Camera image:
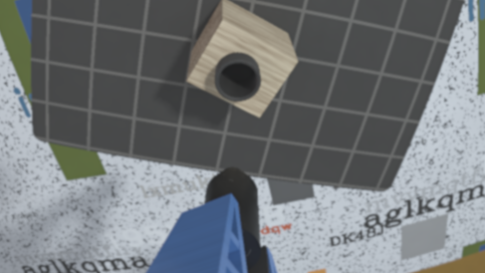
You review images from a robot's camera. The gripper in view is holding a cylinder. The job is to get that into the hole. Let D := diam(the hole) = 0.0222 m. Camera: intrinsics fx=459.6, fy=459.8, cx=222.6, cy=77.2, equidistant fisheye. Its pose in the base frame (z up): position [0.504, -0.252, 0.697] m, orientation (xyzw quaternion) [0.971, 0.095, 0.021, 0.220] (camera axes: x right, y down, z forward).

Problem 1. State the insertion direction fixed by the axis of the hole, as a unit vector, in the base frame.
[0.00, 0.00, -1.00]

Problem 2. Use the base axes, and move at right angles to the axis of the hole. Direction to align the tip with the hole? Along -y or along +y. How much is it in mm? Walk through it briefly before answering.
Move right ≈ 4.6 mm, along [0.97, 0.24, 0.00]
Move farther from the camera ≈ -1.7 mm, along [0.24, -0.97, 0.00]
y: 4.6 × 0.24 + -1.7 × -0.97 = 2.8 mm
So: +y, 2.8 mm

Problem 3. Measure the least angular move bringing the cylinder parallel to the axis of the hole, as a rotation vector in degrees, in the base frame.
[8, 4, 0]

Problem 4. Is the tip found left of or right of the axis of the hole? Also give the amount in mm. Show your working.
Tip at x=232, y=177, hole at x=237, y=81
Gap along the axis ≈ 86.2 mm
Pushed straight in, it lands at x=230, y=84
Its miss has a component of 8.1 px left
Scale that way ≈ 1.75 px/mm
Offset = 8.1 / 1.75 = 4.6 mm
So: left, 4.6 mm

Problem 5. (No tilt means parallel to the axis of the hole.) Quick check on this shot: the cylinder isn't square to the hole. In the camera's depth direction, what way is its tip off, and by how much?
Away from the camera, 8°

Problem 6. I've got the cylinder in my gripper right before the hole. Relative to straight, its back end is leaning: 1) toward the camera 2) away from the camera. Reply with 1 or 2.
1

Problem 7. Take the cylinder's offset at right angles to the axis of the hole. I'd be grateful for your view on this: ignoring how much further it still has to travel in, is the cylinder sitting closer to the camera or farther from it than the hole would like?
farther

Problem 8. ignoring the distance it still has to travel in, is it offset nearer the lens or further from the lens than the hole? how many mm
further from the lens, 1.7 mm

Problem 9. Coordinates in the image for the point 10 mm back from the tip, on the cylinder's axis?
x=231, y=190

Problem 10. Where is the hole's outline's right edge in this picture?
x=257, y=80

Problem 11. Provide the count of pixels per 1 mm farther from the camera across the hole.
1.6

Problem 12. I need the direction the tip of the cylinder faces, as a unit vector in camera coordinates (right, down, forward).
[0.04, -0.30, 0.95]

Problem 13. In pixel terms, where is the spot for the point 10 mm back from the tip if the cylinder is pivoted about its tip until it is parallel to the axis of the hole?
x=232, y=193
